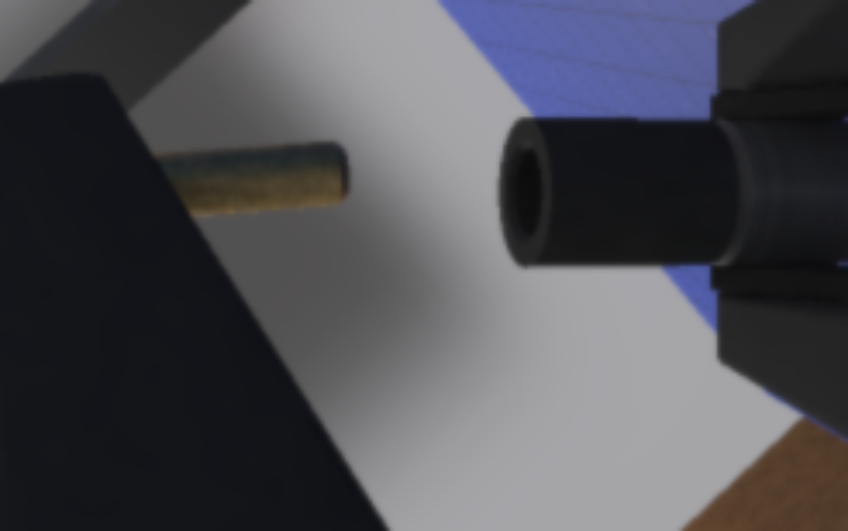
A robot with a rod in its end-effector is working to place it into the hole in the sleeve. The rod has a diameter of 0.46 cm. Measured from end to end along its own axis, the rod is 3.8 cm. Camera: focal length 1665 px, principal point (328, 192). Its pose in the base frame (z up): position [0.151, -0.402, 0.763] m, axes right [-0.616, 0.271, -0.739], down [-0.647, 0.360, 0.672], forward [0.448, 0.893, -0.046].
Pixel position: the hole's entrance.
(523, 192)
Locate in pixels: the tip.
(346, 171)
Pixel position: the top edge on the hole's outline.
(523, 148)
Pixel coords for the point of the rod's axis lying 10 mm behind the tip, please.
(207, 182)
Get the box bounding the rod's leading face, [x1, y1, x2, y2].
[343, 150, 350, 193]
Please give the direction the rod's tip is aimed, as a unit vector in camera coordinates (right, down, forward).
[0.99, -0.07, 0.12]
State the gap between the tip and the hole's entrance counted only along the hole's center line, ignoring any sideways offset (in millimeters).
13.1 mm
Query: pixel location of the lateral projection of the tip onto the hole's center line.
(350, 192)
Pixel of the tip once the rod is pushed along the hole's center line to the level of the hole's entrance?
(519, 172)
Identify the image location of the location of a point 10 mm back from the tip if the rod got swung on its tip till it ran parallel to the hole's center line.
(209, 171)
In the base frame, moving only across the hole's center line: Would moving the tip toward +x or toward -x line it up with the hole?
-x
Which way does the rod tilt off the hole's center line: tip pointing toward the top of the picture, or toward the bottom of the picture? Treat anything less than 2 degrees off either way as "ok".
up
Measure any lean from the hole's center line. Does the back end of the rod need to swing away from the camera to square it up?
No
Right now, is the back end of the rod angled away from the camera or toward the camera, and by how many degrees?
Away from the camera, 7 degrees
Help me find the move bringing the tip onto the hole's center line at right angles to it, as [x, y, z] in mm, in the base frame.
[-1.5, -0.3, 0.9]
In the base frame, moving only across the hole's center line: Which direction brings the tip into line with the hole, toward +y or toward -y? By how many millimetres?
-y, 0.3 mm
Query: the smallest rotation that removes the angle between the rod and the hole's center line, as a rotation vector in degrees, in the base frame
[7, 1, -4]
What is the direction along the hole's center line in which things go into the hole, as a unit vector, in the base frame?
[-0.49, 0.47, -0.73]
